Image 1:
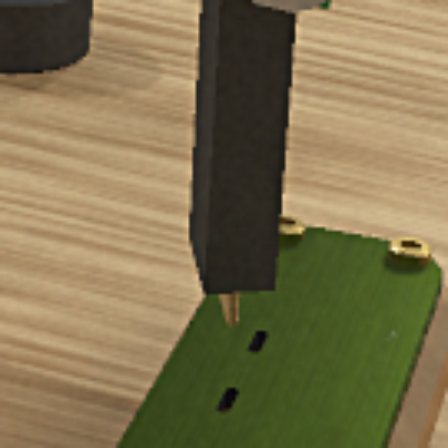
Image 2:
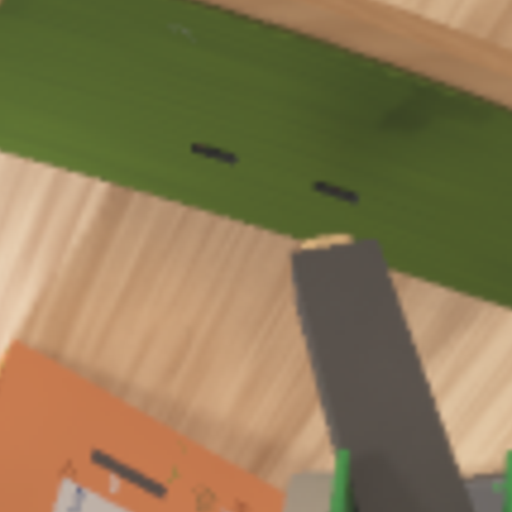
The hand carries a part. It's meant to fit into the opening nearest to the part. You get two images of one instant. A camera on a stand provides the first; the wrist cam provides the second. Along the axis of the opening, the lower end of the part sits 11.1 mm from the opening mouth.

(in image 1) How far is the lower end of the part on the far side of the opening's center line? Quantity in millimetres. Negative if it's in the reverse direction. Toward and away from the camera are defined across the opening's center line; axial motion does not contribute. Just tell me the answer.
1
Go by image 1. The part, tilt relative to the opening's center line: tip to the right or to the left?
Right
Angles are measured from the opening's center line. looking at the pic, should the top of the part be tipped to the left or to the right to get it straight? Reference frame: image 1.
right
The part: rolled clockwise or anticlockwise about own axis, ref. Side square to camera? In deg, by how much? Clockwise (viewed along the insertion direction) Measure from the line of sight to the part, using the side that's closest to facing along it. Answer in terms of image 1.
Unclear from this view: probably between 6 degrees clockwise and 23 degrees anticlockwise. I'd look again from closer, or from another side.
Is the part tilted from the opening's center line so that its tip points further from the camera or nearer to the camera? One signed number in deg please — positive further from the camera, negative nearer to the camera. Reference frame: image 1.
14
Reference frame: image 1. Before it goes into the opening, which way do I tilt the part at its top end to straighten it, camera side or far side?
Far side
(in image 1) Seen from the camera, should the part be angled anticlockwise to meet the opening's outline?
No
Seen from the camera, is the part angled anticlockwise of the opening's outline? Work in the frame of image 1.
Yes
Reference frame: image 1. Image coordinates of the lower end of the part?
(228, 310)
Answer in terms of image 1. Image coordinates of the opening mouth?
(228, 400)
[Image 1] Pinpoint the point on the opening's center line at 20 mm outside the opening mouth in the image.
(246, 242)
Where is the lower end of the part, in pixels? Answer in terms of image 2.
(326, 240)
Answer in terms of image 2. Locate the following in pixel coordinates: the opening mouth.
(336, 192)
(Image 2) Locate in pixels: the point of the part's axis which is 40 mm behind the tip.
(394, 463)
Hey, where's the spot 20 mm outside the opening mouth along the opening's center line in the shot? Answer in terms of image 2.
(329, 271)
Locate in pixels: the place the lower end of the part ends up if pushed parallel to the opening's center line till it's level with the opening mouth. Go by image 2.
(330, 198)
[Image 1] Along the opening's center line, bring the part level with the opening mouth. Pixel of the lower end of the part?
(218, 396)
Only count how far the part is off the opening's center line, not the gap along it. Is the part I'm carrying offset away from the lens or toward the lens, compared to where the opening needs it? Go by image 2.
It's offset away from the lens.
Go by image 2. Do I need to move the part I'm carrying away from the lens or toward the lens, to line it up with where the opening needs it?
I need to move it toward the lens.
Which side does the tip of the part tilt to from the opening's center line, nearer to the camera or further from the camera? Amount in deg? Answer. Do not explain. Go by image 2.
Nearer, 4 degrees
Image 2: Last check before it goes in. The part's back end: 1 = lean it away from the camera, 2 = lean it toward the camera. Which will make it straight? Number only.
2
